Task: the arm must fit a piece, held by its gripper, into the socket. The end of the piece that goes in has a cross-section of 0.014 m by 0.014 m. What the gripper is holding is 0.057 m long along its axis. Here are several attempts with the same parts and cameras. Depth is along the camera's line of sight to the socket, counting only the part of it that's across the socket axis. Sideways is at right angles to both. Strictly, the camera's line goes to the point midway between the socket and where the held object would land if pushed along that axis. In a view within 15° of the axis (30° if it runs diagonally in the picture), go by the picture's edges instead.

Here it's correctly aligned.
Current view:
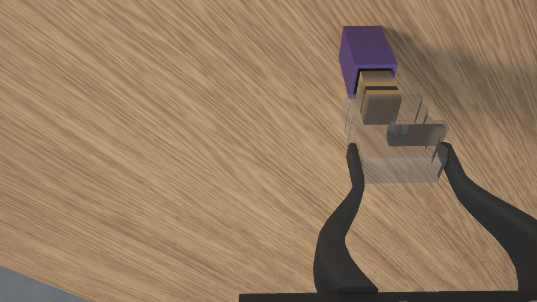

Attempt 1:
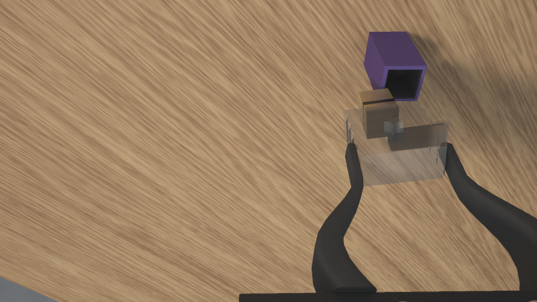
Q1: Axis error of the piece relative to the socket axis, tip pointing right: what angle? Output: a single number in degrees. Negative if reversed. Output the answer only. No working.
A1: -3
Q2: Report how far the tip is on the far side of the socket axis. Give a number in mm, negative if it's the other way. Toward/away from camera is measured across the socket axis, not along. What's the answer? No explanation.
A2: +1
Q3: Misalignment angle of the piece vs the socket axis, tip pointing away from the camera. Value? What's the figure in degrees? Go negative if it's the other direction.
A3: +9

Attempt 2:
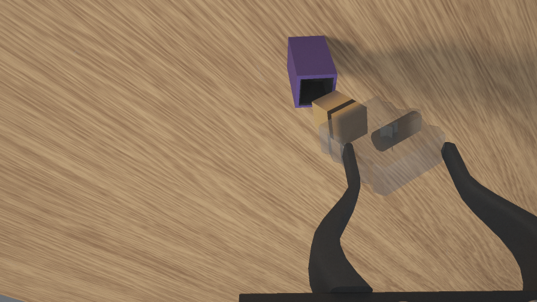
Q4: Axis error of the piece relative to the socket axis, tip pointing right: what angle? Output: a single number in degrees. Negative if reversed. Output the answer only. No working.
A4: -28
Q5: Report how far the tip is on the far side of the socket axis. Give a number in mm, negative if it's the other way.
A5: +1
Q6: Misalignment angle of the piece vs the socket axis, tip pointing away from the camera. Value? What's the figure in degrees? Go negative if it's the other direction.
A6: +4

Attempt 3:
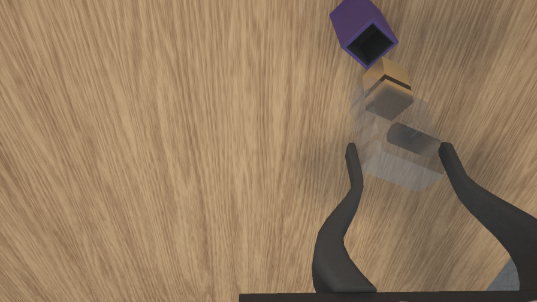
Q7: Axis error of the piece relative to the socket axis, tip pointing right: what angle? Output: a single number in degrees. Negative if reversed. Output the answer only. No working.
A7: +10
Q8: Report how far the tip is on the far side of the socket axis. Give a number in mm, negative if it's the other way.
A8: +7
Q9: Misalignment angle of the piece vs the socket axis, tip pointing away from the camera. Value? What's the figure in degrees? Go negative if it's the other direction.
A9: -6

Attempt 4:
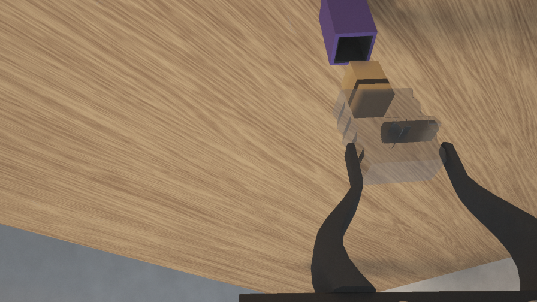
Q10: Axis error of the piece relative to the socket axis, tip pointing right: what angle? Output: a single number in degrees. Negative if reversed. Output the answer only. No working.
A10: -5
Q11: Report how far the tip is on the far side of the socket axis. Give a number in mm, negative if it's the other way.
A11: 0
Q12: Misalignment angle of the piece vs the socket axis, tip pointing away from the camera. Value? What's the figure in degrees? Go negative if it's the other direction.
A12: +1

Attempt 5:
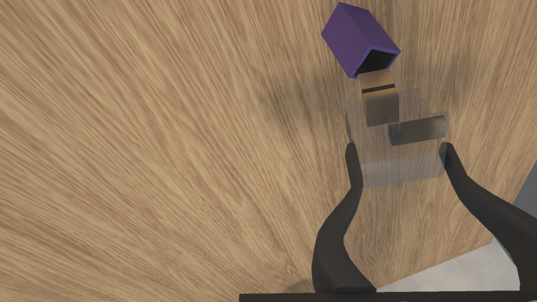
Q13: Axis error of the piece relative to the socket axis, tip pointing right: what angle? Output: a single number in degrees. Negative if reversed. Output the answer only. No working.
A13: +9
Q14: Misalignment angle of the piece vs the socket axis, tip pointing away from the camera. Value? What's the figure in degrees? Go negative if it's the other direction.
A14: +16
